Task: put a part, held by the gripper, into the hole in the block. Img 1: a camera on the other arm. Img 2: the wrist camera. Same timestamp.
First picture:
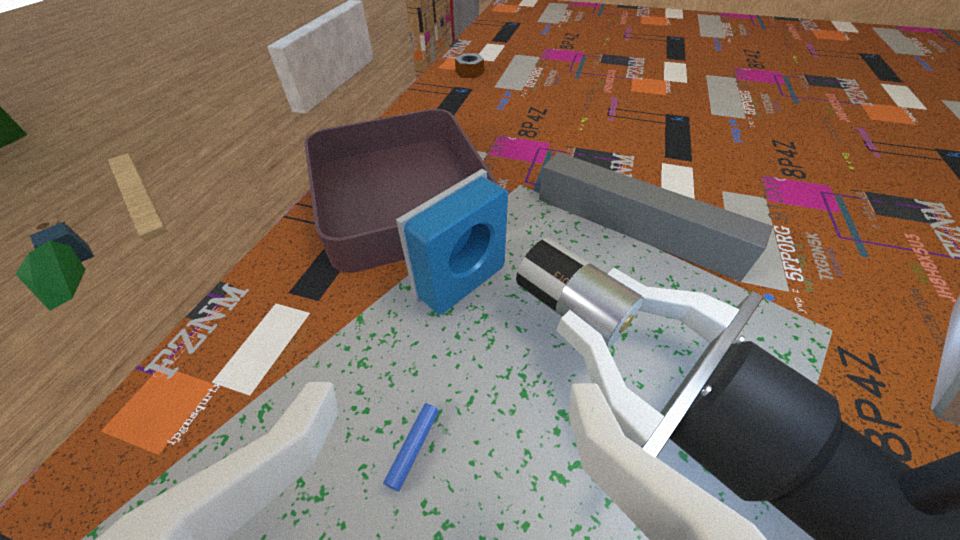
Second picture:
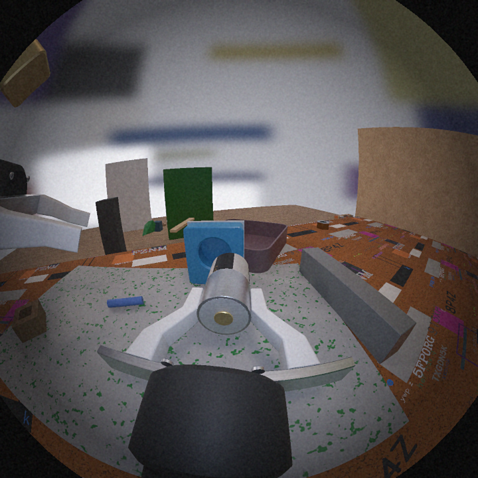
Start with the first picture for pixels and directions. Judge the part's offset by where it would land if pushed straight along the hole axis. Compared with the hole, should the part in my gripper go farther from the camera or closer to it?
It should go closer to the camera.
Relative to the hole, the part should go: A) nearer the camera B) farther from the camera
A
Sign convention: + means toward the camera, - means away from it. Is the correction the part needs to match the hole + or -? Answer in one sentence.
The correction is +.
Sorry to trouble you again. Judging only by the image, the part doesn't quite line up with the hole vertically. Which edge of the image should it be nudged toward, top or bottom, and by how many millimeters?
Bottom, 15.7 mm
